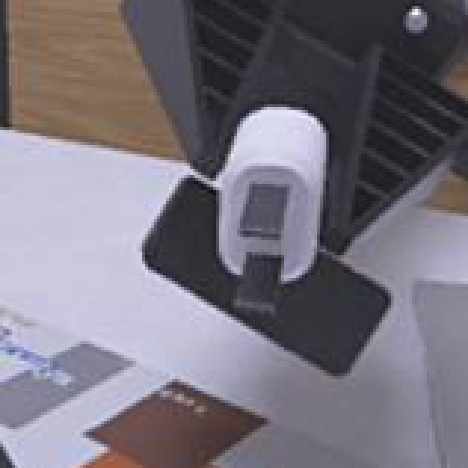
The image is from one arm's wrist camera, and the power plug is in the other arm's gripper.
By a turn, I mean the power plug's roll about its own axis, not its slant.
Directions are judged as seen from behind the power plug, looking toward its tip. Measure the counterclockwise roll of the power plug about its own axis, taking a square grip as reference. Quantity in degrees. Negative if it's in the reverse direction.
-28.9
